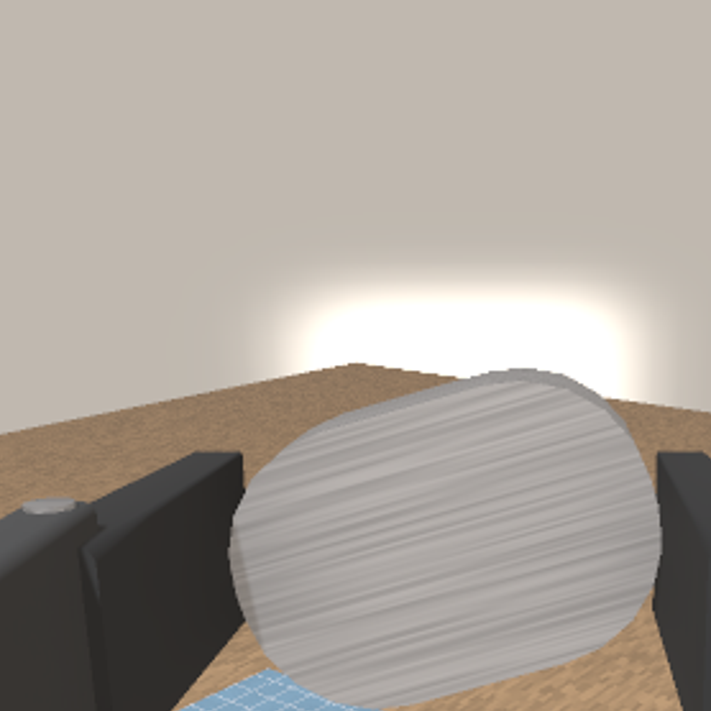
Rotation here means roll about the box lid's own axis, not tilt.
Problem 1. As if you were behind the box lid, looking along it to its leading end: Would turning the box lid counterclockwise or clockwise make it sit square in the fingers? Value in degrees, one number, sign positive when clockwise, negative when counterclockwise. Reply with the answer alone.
+16

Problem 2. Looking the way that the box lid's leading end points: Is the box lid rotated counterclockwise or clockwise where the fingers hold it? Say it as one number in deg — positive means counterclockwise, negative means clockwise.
+16
